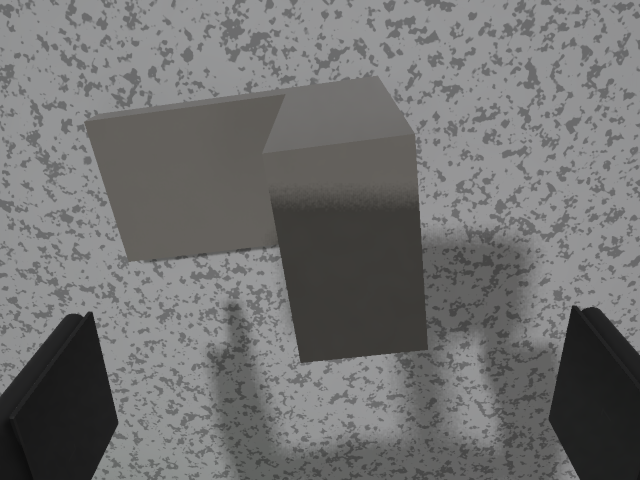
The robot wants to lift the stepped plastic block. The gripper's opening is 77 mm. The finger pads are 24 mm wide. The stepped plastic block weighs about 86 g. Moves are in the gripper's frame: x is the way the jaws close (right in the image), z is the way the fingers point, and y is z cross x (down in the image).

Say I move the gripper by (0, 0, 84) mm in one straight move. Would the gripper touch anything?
Yes

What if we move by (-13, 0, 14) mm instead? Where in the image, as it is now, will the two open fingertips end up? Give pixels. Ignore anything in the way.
(65, 325) and (461, 321)

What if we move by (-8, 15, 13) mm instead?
(104, 387) and (480, 384)

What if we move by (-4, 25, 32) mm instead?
(158, 369) and (472, 365)

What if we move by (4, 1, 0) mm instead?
(128, 374) and (580, 369)
